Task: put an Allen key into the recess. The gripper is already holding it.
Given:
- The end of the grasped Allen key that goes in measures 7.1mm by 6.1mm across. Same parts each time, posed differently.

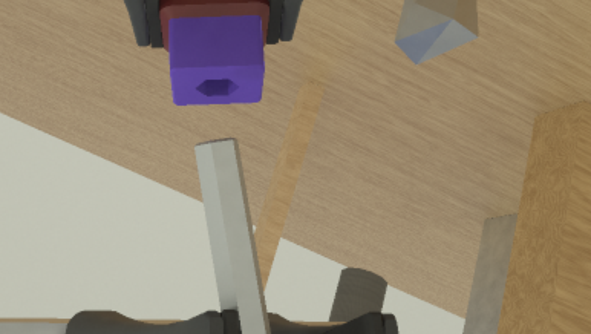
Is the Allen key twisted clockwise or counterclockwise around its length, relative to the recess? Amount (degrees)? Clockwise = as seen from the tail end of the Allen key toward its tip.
Clockwise, 14°

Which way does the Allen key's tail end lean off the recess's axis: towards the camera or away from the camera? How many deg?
Away, 19°

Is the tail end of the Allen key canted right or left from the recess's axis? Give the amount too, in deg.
Right, 7°
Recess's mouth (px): [217, 87]
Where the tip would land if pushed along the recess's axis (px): [212, 75]
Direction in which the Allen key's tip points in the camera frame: [-0.16, -0.97, 0.17]

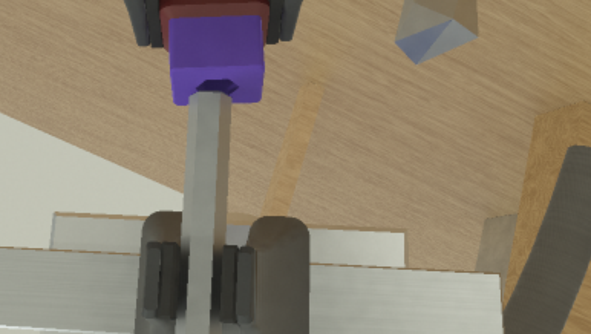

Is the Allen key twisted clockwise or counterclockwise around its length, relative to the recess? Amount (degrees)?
Counterclockwise, 3°

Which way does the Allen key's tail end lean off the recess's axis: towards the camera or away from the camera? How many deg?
Away, 9°

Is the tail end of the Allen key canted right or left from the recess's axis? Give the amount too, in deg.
Left, 5°
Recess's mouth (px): [217, 87]
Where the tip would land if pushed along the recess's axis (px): [210, 90]
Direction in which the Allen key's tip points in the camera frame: [0.06, -0.95, 0.32]

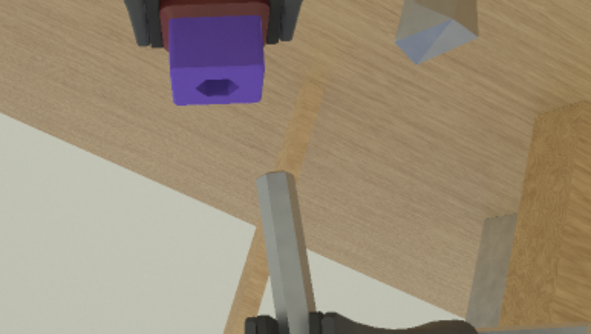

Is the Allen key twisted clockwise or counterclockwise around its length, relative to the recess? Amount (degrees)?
Counterclockwise, 2°

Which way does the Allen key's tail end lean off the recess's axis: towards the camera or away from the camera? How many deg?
Away, 4°

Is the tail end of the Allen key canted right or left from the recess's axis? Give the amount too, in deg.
Right, 4°
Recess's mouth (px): [217, 87]
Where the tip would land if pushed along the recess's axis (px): [271, 134]
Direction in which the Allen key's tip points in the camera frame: [-0.11, -0.90, 0.42]

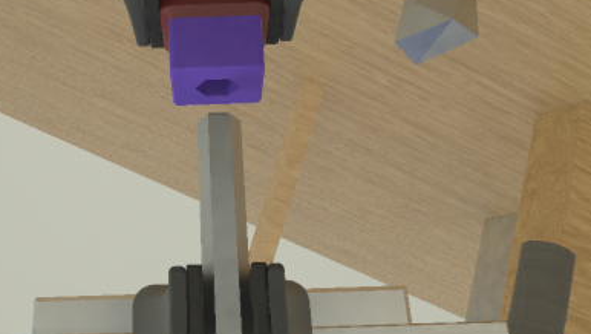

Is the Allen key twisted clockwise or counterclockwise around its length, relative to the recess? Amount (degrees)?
0°

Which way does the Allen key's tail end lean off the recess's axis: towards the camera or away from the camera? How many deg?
0°

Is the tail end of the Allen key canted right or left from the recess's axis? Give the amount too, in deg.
0°
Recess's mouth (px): [217, 87]
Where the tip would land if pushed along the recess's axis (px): [217, 87]
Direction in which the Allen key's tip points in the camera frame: [-0.03, -0.88, 0.47]

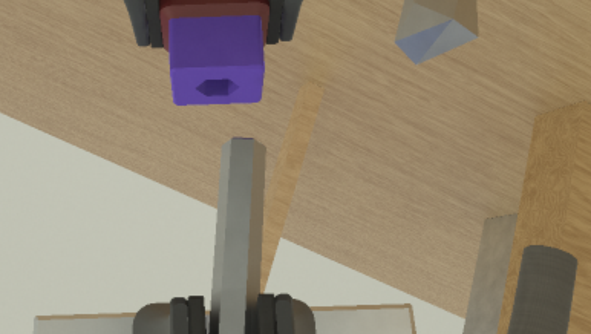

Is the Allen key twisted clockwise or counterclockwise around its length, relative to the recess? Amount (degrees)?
Counterclockwise, 6°

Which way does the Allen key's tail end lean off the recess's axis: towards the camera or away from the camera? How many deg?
0°

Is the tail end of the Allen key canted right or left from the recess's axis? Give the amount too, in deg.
Left, 6°
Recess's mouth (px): [217, 87]
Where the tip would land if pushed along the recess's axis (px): [240, 85]
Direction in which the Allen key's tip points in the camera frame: [0.08, -0.88, 0.47]

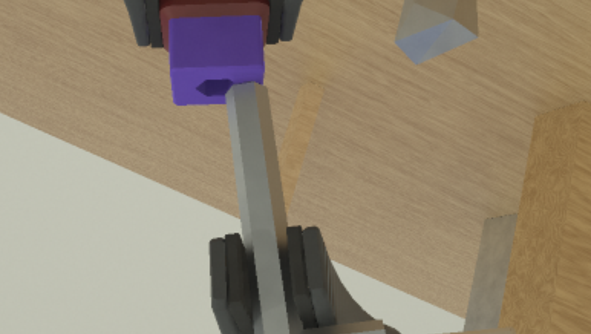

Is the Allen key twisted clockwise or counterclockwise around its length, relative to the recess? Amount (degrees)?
Counterclockwise, 11°

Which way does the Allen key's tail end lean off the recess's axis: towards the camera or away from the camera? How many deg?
Away, 1°

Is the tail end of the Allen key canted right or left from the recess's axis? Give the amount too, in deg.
Right, 4°
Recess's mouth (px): [217, 87]
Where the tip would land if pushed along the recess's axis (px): [245, 86]
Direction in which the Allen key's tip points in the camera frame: [-0.09, -0.88, 0.47]

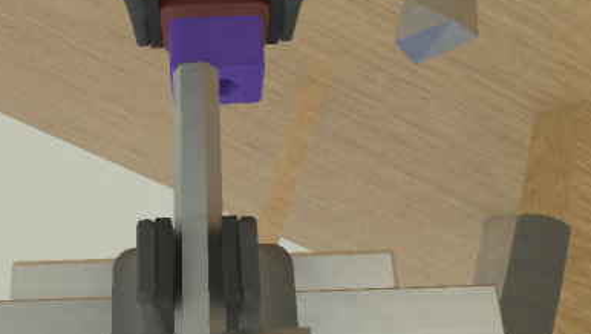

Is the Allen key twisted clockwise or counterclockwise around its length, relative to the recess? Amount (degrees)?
Counterclockwise, 9°

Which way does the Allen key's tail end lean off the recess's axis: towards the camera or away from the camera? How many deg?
Away, 2°

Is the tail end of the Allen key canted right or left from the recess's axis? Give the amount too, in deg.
Left, 1°
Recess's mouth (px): [217, 87]
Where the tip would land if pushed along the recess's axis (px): [195, 62]
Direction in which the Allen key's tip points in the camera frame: [-0.01, -0.90, 0.45]

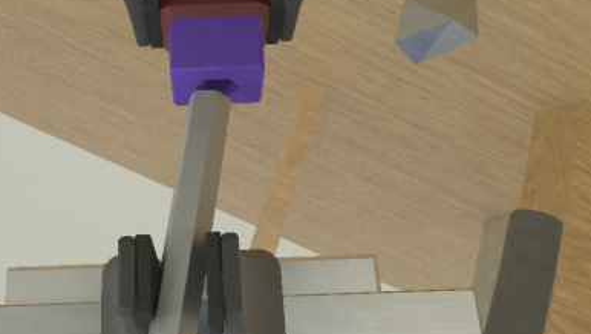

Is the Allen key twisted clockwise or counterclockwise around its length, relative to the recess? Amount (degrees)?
Counterclockwise, 14°

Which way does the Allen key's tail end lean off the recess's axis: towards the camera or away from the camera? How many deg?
Towards, 1°

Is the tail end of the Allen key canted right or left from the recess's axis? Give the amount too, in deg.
Left, 11°
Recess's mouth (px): [217, 87]
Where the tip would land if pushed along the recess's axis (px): [210, 84]
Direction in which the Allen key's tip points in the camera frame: [0.16, -0.87, 0.47]
